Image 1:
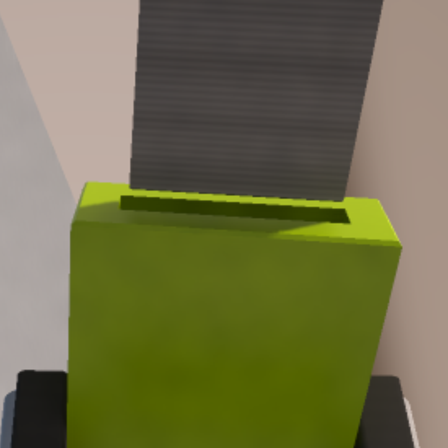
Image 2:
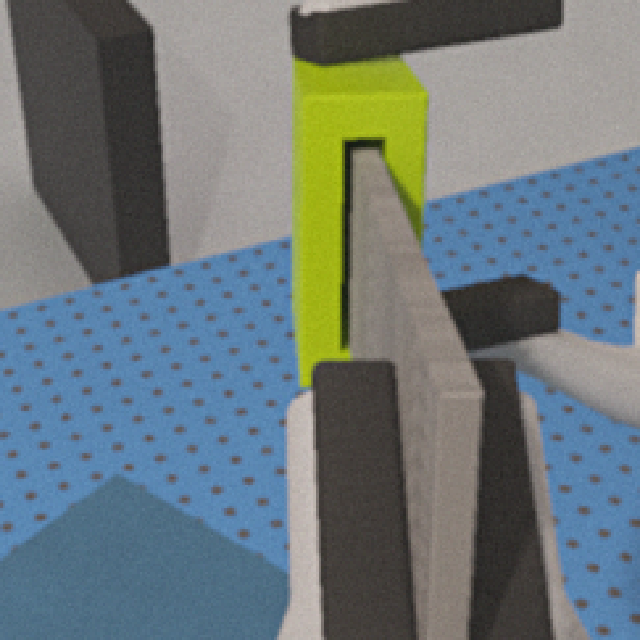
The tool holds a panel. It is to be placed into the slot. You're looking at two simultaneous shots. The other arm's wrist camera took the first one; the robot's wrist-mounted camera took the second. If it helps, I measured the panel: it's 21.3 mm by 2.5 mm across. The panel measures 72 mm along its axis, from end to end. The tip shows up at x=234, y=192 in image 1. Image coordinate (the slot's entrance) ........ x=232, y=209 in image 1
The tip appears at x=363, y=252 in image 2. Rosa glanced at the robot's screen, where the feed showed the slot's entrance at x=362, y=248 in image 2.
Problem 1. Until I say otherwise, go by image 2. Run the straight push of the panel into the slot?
Yes. It's lined up and straight, so guide it straight in.

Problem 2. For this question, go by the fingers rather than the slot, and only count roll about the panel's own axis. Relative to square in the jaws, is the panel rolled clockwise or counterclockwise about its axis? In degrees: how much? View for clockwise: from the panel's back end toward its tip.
0.0°
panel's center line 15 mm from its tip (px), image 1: x=255, y=29
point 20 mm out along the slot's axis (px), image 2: x=377, y=301
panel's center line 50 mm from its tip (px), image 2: x=412, y=426
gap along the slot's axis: 1.7 mm
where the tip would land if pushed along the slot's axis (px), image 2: x=362, y=248
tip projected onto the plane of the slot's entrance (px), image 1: x=232, y=209

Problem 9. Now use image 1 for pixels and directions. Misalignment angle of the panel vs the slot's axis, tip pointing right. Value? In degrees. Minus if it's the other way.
0.0
